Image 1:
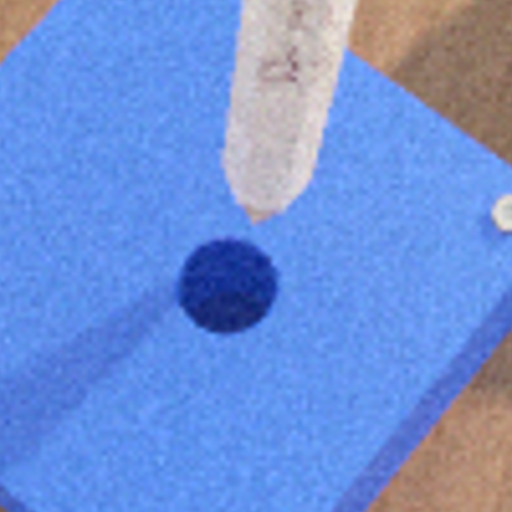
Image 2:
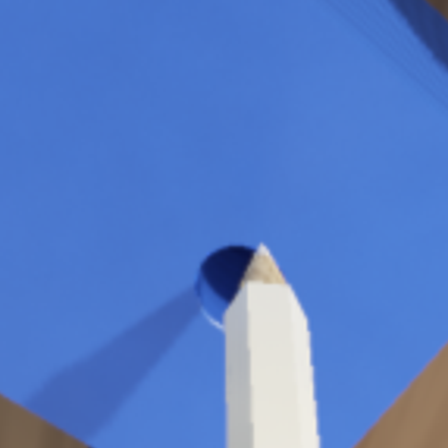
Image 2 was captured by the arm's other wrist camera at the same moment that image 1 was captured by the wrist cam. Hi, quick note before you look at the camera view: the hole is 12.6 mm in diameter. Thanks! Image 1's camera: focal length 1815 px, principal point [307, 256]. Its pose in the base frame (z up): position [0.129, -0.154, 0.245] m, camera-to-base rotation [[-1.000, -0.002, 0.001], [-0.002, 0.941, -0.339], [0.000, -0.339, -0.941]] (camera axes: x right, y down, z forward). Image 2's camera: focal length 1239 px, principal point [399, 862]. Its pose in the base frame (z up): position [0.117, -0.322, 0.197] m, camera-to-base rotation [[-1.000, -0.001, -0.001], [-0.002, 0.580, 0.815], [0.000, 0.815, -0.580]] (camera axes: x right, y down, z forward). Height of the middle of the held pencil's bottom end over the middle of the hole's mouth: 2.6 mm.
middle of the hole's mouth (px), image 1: [226, 285]
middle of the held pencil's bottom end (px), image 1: [256, 222]
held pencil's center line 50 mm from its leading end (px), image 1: [291, 42]
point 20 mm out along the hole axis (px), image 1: [219, 228]
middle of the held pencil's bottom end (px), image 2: [261, 248]
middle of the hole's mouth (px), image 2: [241, 291]
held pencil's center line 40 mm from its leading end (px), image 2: [272, 433]
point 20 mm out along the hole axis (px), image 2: [229, 375]
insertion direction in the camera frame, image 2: [0.00, -0.81, 0.58]
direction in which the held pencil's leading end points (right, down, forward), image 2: [-0.09, -0.81, 0.58]
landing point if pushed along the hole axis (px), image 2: [263, 238]
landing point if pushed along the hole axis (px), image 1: [257, 229]

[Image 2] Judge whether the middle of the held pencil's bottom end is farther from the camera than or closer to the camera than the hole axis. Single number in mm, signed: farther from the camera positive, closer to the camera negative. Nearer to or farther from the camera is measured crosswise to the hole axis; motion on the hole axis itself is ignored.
-8.1

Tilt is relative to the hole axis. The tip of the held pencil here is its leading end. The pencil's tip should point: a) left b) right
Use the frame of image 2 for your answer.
b

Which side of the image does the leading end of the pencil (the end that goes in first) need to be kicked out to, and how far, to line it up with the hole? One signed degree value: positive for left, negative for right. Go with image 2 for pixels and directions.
-5.3°

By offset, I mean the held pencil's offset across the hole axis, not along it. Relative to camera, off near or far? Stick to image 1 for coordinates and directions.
Far
